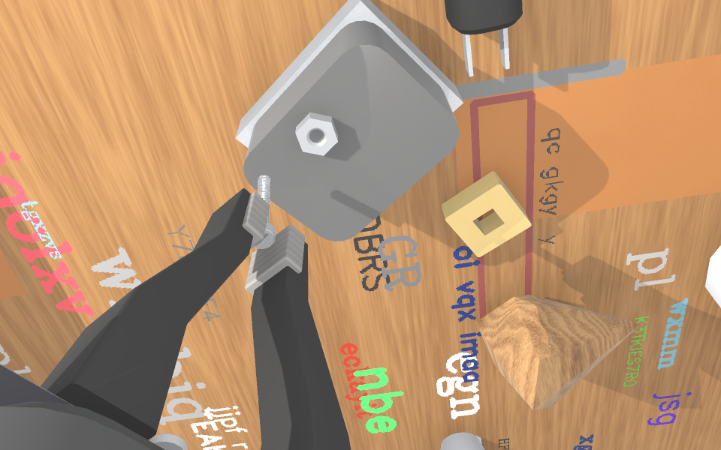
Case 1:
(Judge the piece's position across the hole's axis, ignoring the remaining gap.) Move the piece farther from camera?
No
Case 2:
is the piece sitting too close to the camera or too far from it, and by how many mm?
too far from the camera, 13 mm
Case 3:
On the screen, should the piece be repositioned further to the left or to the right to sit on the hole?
It should be repositioned further to the right.
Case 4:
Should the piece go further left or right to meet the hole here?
right
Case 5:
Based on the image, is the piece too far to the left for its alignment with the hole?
Yes
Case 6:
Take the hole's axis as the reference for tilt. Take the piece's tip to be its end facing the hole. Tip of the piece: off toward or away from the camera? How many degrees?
Toward, 4°
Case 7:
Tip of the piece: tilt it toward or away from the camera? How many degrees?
Away, 4°
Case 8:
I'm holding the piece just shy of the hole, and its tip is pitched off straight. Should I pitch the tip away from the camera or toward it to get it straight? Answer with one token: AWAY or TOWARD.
AWAY
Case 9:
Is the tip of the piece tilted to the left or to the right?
The tip is tilted to the left.
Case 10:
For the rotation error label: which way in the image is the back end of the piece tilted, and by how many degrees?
Right, 4°
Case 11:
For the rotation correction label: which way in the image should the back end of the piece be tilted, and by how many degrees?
Left, 4°
